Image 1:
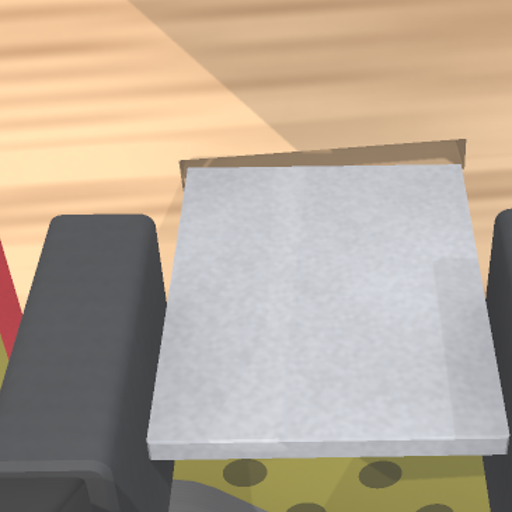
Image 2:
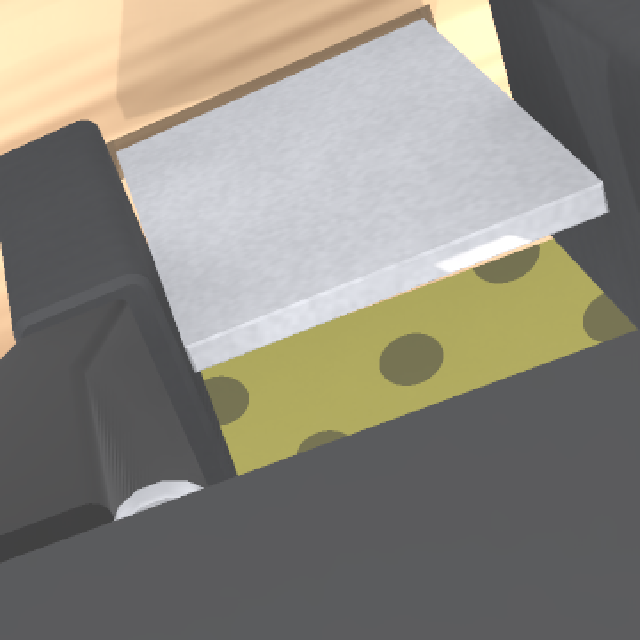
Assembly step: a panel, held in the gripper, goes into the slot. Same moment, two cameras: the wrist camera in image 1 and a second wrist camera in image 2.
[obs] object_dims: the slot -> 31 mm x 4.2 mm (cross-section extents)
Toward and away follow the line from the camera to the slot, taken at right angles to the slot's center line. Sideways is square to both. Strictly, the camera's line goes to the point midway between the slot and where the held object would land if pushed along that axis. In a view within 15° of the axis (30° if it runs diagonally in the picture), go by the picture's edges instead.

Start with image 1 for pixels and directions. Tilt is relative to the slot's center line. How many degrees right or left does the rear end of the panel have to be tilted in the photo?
4° right.
